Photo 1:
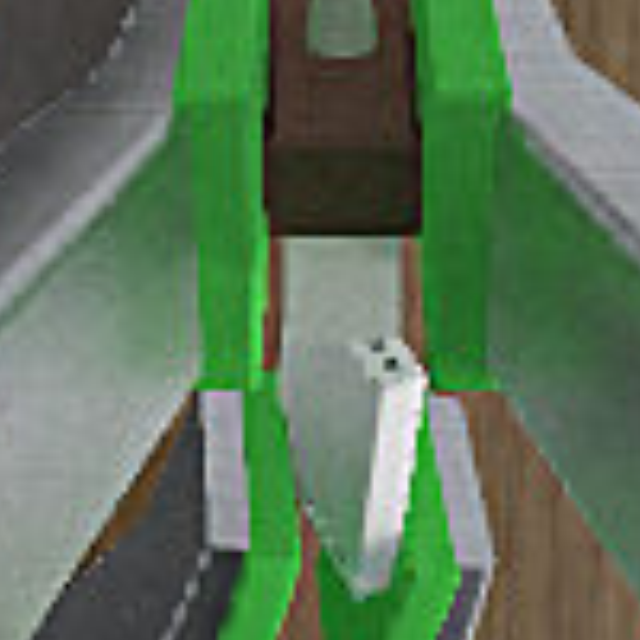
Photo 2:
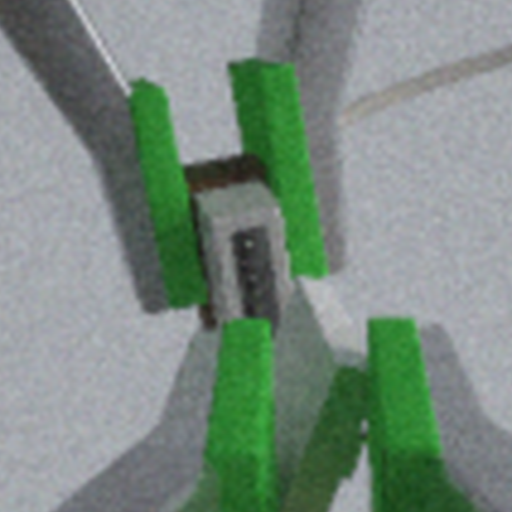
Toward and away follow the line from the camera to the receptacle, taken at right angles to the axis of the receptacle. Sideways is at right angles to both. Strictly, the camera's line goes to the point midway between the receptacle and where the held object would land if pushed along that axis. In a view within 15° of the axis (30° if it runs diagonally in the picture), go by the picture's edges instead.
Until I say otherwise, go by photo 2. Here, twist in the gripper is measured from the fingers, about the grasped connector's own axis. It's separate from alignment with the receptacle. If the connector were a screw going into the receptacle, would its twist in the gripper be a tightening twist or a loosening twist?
It would be a tightening twist of 21 degrees.
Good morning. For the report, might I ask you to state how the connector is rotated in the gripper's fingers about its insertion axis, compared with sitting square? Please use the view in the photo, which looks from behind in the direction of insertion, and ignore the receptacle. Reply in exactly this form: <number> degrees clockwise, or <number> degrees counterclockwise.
21 degrees clockwise
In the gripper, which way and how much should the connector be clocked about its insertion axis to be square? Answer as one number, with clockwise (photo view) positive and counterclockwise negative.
-21°
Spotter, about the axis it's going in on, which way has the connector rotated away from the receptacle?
Clockwise
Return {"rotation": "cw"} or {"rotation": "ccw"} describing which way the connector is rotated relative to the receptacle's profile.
{"rotation": "cw"}
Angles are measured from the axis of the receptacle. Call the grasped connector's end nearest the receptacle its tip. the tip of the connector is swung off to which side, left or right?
right
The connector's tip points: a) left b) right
b
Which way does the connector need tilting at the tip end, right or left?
Left
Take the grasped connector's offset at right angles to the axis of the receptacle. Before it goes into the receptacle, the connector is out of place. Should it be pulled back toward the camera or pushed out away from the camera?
Pulled back
